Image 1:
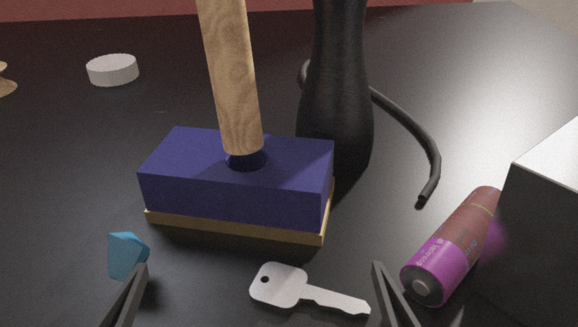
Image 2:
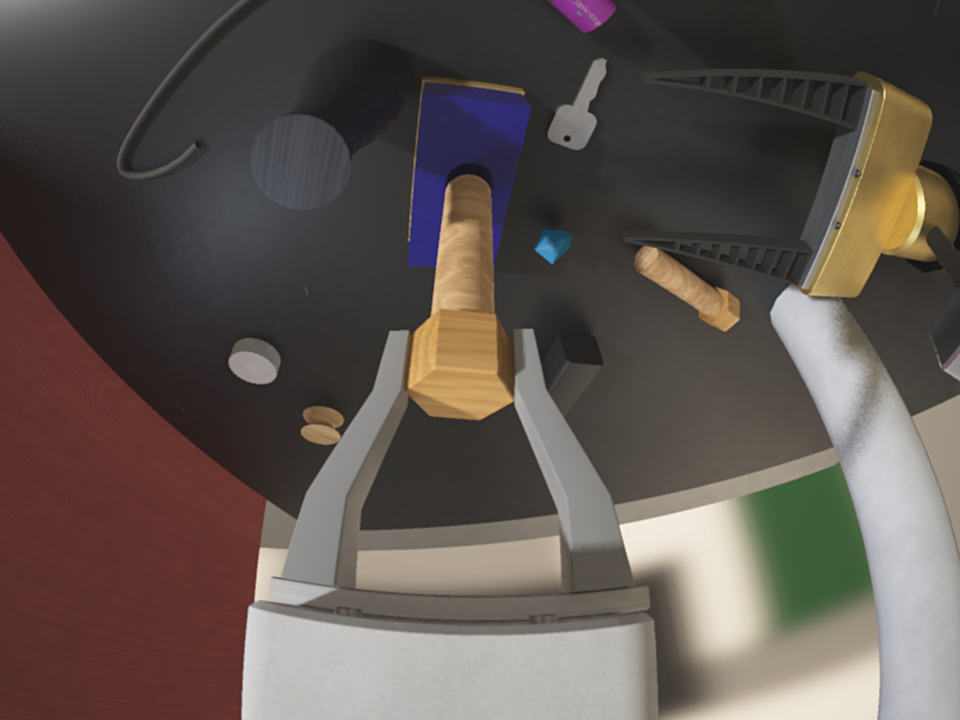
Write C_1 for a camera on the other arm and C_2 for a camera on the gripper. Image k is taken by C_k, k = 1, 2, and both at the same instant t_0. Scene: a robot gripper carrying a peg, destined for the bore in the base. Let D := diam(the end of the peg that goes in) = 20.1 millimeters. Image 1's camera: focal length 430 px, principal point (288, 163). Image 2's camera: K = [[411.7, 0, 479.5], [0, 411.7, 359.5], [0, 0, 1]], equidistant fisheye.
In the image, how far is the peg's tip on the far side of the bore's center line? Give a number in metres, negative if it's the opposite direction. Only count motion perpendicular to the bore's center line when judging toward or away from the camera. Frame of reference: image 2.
0.001

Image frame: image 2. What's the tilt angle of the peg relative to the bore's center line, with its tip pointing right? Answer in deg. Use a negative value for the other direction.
5

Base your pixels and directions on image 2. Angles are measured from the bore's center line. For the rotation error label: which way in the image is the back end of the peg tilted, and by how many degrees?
Left, 5°

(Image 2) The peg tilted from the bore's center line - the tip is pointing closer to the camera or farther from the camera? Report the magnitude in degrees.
closer, 4°

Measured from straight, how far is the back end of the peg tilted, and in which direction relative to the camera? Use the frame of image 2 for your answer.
4°, away from the camera
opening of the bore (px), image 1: (247, 159)
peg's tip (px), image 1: (243, 145)
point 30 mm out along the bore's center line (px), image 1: (241, 106)
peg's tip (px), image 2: (468, 193)
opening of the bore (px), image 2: (469, 183)
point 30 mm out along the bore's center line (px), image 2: (473, 216)
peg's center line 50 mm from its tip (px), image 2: (465, 267)
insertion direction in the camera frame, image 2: [-0.07, -0.78, 0.63]
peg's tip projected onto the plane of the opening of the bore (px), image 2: (467, 186)
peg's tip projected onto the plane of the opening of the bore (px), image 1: (245, 158)

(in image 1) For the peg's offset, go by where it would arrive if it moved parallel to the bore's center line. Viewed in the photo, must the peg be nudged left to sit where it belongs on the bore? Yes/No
No

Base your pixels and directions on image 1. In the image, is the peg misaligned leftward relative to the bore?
Yes
